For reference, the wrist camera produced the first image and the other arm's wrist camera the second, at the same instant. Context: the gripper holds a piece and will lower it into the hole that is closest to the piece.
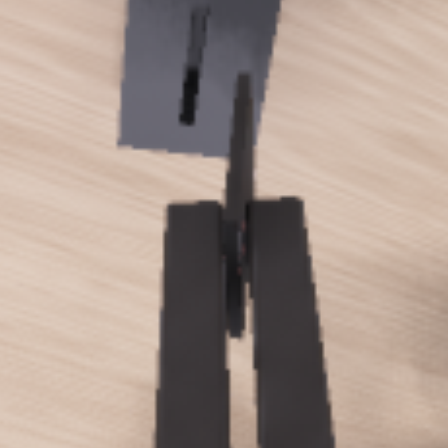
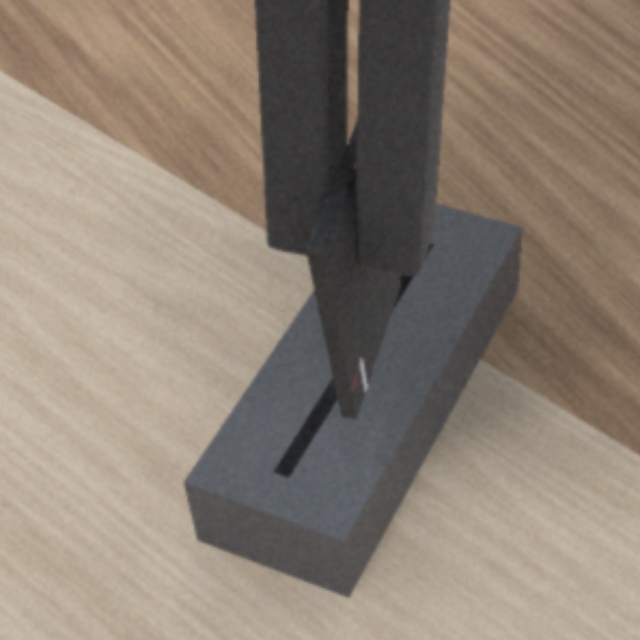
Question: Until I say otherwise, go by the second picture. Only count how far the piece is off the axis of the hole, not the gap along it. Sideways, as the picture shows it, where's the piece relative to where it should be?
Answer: Too far right
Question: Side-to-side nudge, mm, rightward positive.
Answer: -8 mm
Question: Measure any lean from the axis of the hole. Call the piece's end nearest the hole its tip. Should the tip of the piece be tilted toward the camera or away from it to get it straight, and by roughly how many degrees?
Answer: Toward the camera, 3°
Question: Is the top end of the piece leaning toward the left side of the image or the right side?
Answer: Left side
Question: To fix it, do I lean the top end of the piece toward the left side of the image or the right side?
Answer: Right side
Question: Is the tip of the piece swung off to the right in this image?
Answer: Yes.
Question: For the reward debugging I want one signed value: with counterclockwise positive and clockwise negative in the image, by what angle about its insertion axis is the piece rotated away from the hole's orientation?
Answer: 10°
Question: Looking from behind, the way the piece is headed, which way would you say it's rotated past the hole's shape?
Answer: Counterclockwise.
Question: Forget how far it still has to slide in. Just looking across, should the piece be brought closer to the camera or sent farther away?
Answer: farther away
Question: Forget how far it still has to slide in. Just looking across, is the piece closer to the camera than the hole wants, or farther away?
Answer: closer
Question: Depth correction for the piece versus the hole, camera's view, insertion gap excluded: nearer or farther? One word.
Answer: farther
